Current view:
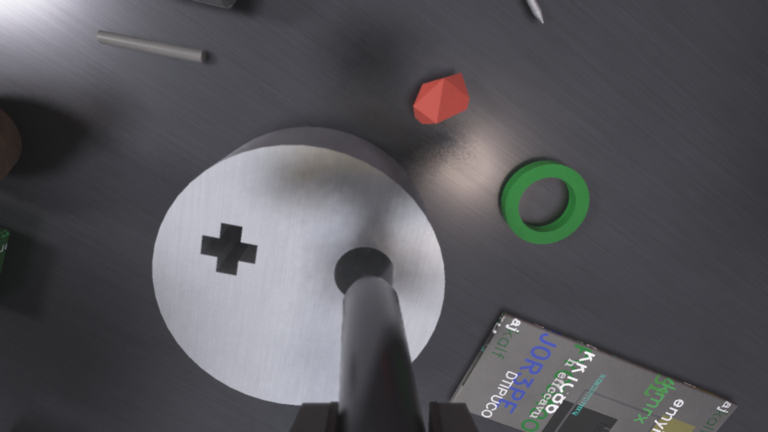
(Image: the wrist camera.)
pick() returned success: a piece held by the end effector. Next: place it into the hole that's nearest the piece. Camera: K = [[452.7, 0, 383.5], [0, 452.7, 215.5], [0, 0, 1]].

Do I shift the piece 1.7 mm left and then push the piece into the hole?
No. Tilt the piece's back end 3° left, pivoting on its leading end. Then make that move, and slide it straight in.
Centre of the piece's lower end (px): (369, 288)
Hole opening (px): (364, 275)
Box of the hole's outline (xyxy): [334, 247, 394, 301]
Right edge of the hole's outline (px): (394, 275)
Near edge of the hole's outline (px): (365, 247)
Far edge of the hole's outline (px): (363, 301)
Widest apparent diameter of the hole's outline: 61 px
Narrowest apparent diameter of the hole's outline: 54 px
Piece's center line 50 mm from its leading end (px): (378, 400)
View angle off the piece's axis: 27°
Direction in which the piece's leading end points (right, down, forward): [-0.07, -0.31, 0.95]
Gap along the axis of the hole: 11.5 mm
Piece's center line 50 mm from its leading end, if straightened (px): (367, 406)
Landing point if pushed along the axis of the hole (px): (369, 272)
